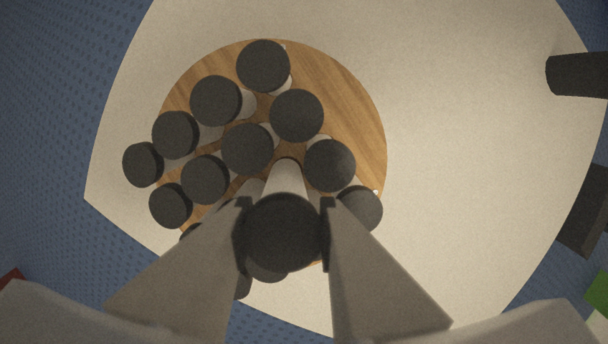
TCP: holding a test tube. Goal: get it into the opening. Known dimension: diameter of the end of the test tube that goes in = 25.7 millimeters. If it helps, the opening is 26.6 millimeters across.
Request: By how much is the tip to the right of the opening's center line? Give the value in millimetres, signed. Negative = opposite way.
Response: -1.0

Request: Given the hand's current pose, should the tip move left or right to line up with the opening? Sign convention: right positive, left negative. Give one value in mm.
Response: 1.0

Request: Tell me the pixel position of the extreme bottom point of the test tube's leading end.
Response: [286, 186]

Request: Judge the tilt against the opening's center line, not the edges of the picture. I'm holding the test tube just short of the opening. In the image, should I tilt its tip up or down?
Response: Up

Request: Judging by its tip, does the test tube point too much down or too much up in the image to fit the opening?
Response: down

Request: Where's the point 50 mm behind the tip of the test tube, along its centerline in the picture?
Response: [285, 188]

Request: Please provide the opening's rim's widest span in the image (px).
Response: 31 px

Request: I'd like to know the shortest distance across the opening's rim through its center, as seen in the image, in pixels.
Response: 30 px

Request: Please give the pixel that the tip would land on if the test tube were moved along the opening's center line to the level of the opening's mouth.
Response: [286, 172]

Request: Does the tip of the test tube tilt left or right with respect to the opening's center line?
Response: left

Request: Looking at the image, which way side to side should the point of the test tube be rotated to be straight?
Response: Right

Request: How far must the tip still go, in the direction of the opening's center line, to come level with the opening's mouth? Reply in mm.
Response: Hard to tell when looking along the axis: about 0 to 22 mm. A look from the side would help.

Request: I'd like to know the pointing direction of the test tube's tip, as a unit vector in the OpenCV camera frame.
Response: [-0.06, -0.19, 0.98]

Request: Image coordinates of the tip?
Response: [285, 173]

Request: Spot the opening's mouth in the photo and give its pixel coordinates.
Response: [287, 171]
